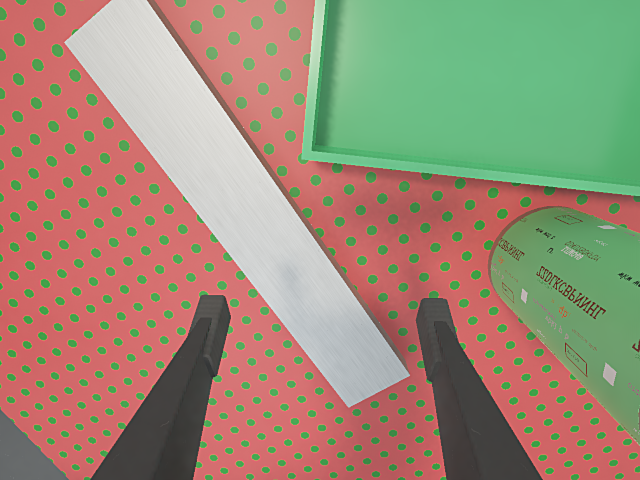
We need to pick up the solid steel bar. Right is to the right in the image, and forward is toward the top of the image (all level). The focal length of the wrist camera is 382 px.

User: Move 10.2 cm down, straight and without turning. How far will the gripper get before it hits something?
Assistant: About 8.7 cm

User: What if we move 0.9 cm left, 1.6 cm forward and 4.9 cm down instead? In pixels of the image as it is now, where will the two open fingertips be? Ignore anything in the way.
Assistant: (235, 219) and (375, 221)

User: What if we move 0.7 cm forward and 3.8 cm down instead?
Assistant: (251, 248) and (399, 249)

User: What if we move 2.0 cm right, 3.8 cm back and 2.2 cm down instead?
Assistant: (299, 365) and (449, 368)

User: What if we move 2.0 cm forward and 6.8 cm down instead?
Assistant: (262, 200) and (389, 201)
